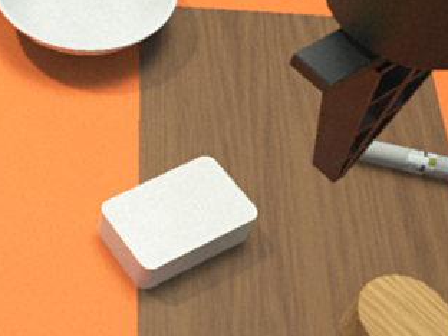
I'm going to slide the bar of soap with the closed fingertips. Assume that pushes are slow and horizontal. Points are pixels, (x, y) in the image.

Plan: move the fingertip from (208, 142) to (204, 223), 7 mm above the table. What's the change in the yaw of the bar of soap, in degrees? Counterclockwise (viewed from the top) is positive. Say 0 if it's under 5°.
-26

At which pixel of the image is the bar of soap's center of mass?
(175, 221)
